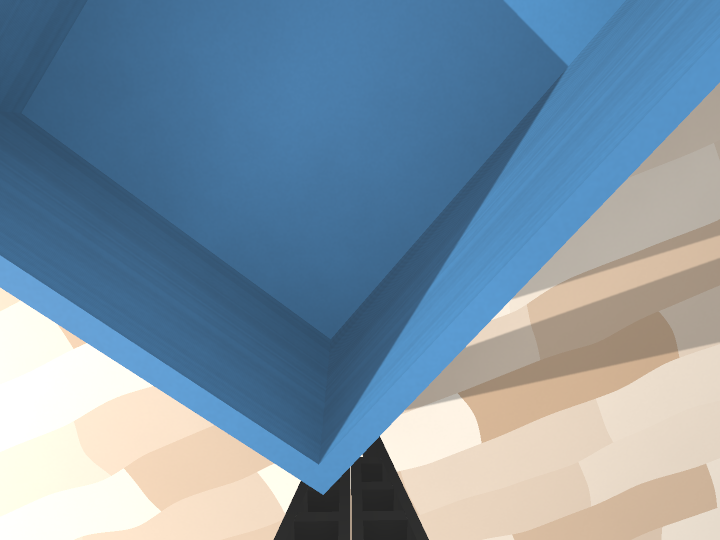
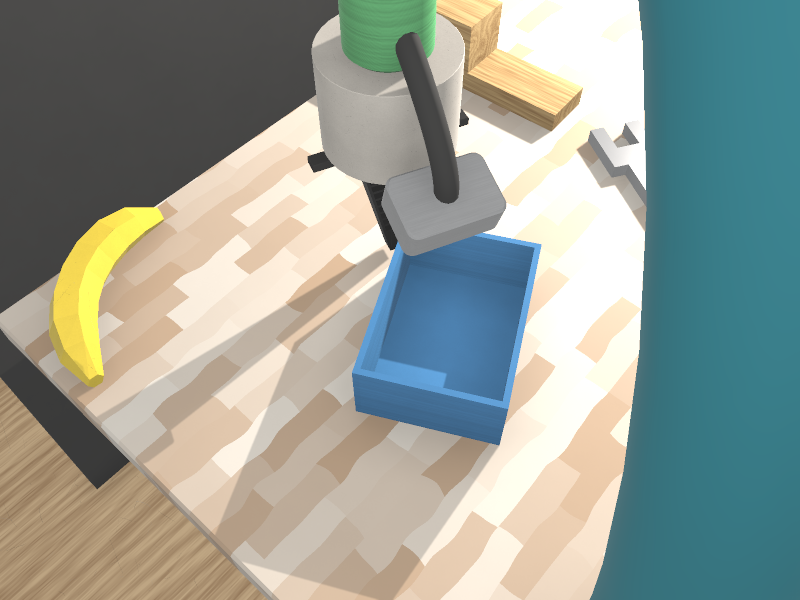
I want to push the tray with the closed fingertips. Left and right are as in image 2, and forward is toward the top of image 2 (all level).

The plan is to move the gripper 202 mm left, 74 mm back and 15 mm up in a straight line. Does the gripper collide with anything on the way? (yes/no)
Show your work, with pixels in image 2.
Path of the gripper's tip: (391, 244) to (80, 318)
Height above the table: 5 mm to 20 mm
After 207 mm, a finger hits the banana at (88, 310).
Answer: yes
